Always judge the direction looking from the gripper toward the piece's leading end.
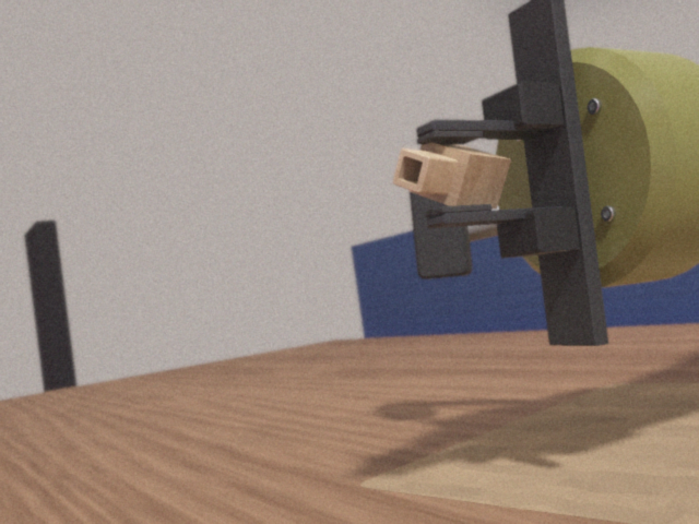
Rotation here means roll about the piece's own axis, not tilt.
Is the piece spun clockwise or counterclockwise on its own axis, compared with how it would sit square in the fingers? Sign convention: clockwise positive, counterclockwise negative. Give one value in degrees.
-26
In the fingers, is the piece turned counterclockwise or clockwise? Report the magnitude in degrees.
Counterclockwise, 26 degrees
